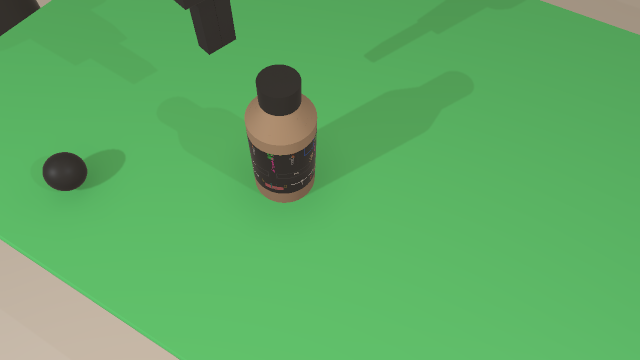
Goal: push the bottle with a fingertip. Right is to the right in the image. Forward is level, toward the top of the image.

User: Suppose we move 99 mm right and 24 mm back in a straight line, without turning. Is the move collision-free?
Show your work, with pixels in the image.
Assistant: Path of the gripper's tip: (218, 44) to (363, 73)
Height above the table: 98 mm to 98 mm
Nothing is in the way.
Answer: Yes.
